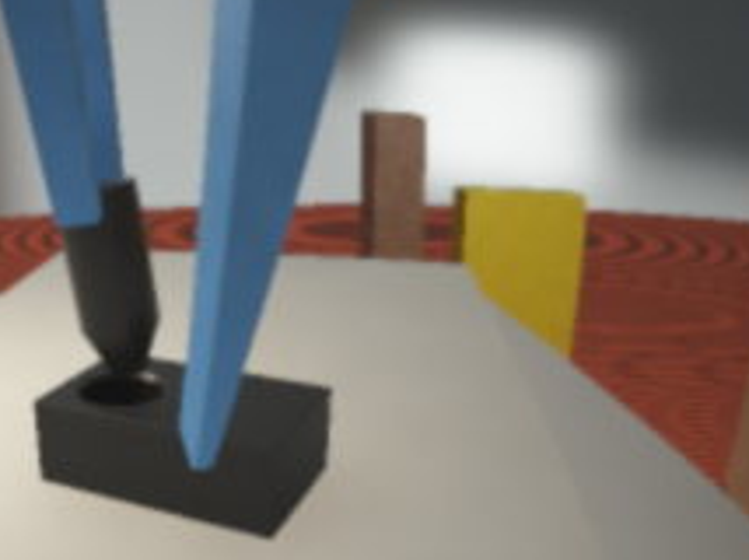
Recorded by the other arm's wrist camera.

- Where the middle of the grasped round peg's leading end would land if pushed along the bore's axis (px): (129, 383)
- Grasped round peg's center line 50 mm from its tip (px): (101, 226)
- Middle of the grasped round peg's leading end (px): (128, 369)
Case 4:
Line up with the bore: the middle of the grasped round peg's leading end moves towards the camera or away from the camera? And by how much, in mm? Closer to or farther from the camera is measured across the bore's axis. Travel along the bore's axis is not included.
Can't tell exactly from this view: probably between 15.0 mm towards and 1.0 mm towards. I'd look again from closer, or from another side.
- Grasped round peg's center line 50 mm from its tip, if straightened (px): (121, 224)
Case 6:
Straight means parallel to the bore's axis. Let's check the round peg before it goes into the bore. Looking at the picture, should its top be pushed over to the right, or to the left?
Right
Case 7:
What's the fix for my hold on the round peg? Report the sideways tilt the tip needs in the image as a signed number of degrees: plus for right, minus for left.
-7.2°
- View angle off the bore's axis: 67.8°
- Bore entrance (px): (122, 388)
